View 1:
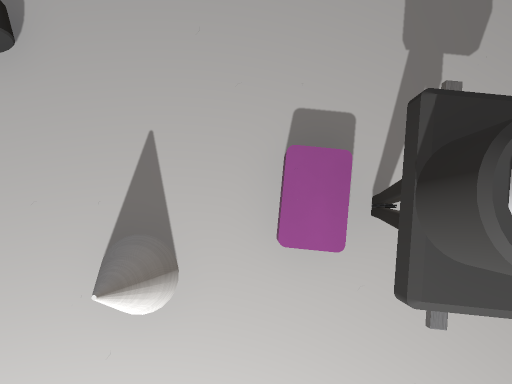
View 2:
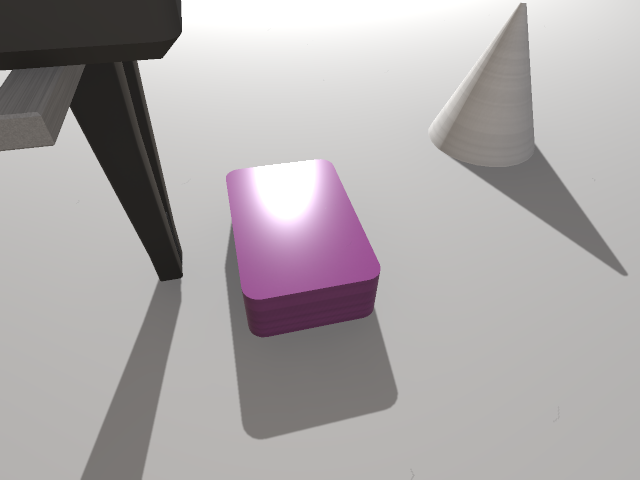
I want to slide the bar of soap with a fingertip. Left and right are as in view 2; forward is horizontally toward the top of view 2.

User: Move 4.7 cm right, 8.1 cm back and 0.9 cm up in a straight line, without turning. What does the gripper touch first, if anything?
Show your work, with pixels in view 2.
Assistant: Path of the gripper's tip: (171, 265) to (257, 455)
Height above the table: 0.6 cm to 1.5 cm
Nothing is in the way.
Answer: Nothing
